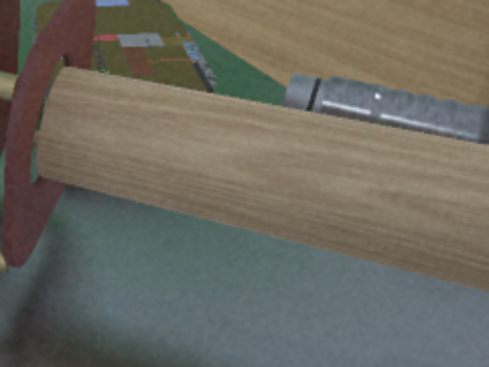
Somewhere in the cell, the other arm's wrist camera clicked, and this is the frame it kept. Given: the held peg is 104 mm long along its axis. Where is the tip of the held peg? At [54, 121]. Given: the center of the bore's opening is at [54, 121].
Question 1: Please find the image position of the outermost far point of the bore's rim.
[67, 124]
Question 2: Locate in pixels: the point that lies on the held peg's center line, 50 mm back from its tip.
[312, 179]
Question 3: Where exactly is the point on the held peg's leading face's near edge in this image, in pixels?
[42, 119]
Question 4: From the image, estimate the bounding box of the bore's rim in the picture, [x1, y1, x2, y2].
[32, 55, 73, 187]
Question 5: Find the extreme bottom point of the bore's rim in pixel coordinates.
[38, 187]
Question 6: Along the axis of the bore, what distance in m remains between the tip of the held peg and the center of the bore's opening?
0.0001 m
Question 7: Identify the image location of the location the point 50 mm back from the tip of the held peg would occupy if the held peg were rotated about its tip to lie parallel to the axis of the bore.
[312, 179]
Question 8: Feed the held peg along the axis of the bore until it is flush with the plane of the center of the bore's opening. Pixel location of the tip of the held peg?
[54, 121]
